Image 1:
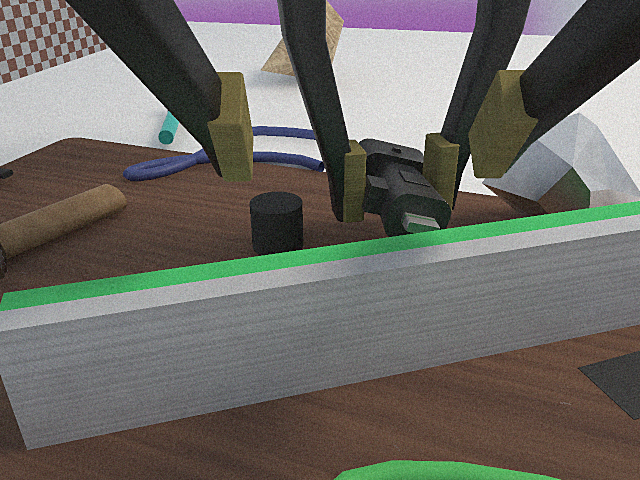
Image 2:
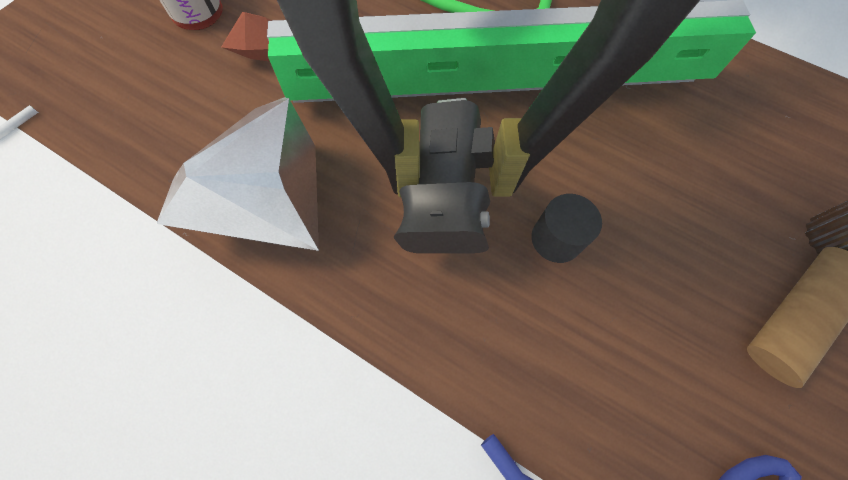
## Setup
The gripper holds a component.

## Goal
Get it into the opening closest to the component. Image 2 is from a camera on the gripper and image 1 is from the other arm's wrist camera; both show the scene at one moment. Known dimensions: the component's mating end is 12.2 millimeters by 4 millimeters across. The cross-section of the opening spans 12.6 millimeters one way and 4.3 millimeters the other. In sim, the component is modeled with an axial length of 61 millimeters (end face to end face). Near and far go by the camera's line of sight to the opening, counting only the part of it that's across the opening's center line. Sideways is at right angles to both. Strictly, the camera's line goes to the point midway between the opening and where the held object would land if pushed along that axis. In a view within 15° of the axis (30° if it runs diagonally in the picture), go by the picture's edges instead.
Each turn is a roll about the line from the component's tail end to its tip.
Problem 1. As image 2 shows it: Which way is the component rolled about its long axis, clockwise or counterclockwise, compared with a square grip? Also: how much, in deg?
Counterclockwise, 16°

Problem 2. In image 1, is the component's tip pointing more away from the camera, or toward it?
Toward

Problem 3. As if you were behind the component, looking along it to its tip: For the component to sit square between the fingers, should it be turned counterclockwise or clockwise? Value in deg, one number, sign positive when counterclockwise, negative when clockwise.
-16

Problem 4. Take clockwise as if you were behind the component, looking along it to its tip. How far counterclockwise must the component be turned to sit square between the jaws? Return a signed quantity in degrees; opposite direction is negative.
-16
